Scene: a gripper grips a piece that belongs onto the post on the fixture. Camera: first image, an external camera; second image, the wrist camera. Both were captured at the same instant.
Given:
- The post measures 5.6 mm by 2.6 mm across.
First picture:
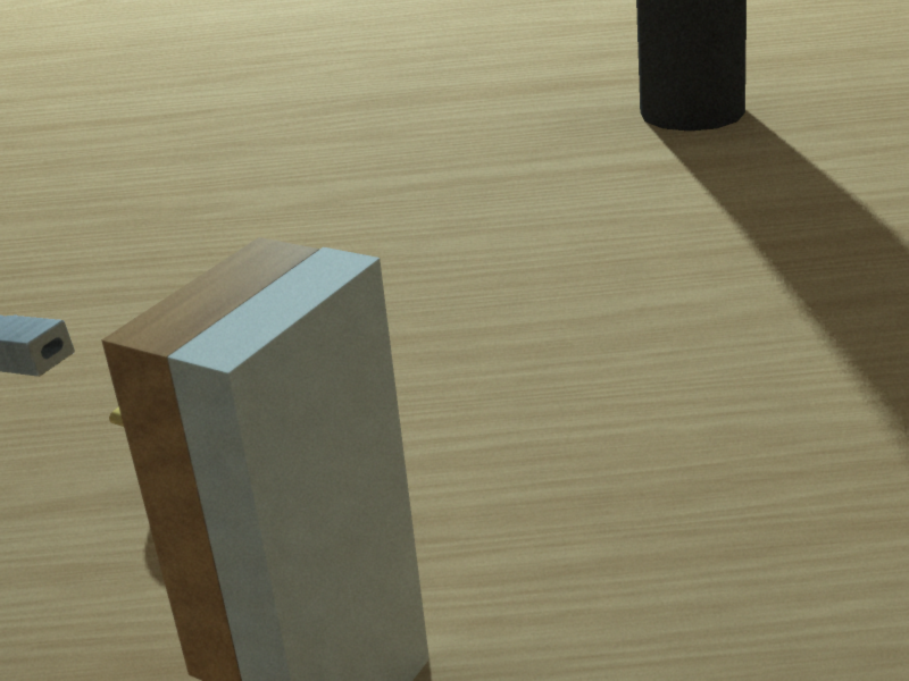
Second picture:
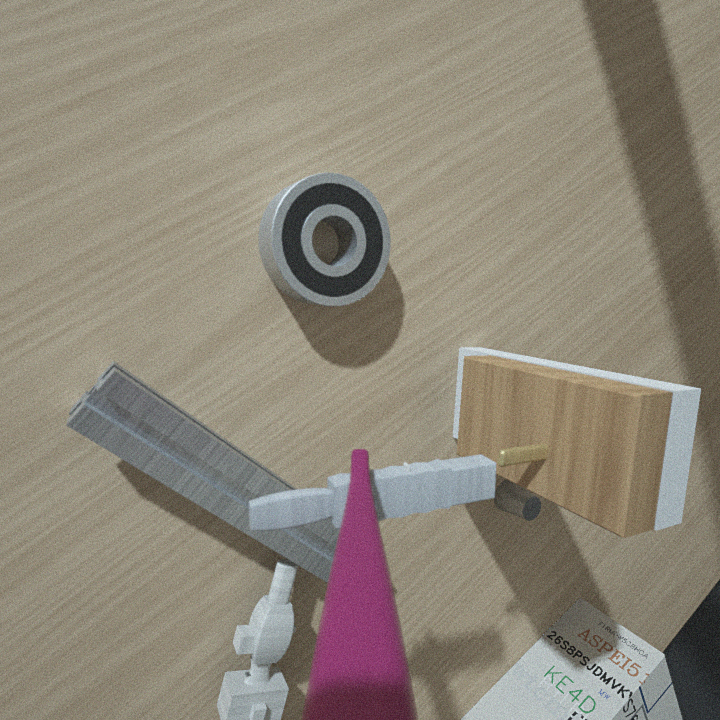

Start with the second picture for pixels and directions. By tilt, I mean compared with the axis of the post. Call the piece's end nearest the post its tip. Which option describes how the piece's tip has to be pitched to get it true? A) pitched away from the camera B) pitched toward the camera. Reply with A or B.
A
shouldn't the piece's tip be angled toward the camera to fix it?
no
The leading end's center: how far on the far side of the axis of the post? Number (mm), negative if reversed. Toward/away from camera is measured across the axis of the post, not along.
-10.1
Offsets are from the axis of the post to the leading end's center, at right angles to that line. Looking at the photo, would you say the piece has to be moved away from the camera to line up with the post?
Yes
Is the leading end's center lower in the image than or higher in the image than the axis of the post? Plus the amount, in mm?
4.4 mm lower
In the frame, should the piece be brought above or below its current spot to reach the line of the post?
Above
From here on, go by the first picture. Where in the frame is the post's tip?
(117, 412)
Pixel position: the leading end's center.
(52, 348)
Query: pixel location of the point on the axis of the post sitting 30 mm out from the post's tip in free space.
(10, 380)
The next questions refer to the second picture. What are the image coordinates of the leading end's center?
(488, 475)
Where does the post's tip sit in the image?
(499, 458)
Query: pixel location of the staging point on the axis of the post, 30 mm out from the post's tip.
(419, 470)
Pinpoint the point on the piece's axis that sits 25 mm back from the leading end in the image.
(407, 489)
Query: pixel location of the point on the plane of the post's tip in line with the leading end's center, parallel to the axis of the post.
(525, 469)
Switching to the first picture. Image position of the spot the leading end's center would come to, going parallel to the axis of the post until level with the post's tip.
(106, 362)
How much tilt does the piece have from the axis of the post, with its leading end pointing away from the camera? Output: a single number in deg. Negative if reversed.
-2.0
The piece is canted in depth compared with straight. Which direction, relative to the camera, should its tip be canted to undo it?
Away from the camera
